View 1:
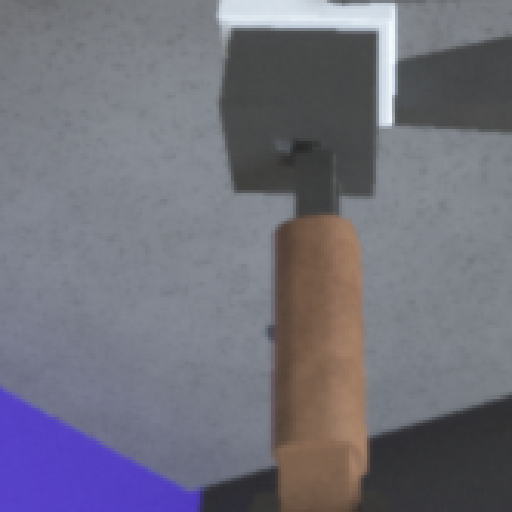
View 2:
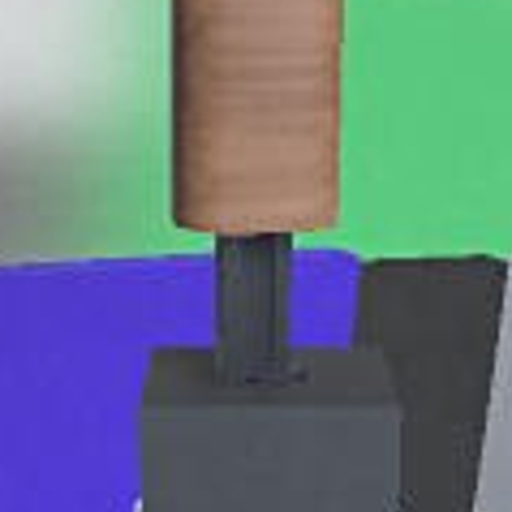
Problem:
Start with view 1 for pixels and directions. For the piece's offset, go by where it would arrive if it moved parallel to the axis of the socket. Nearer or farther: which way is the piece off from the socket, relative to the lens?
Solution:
Farther

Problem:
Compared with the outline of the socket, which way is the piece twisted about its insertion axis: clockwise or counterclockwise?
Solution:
It's twisted counterclockwise.

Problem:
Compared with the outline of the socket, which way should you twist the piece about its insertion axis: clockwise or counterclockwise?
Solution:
Twist it clockwise.

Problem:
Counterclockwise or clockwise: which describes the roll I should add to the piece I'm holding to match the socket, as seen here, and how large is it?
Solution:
Clockwise, 8°.

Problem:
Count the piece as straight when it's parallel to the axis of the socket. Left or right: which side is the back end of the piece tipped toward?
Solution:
Right

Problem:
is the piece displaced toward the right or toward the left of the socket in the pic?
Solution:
toward the right

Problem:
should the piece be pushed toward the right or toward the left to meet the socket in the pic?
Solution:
toward the left

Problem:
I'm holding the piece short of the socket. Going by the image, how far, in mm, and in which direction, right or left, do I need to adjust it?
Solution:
2 mm, left
